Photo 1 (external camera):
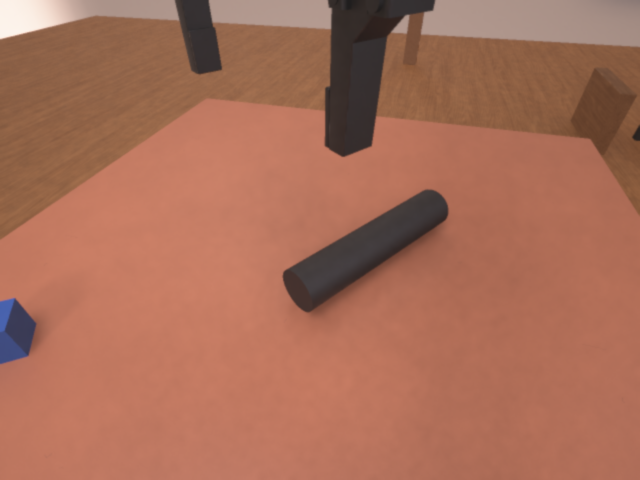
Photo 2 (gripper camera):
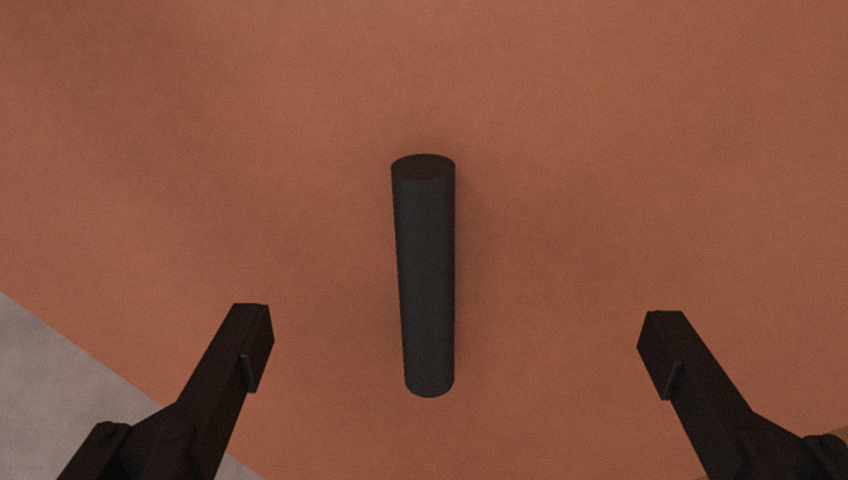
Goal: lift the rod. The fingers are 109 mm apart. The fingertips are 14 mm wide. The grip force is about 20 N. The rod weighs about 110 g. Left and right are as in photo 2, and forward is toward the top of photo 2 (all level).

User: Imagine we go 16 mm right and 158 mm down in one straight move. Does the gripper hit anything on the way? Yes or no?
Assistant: Yes
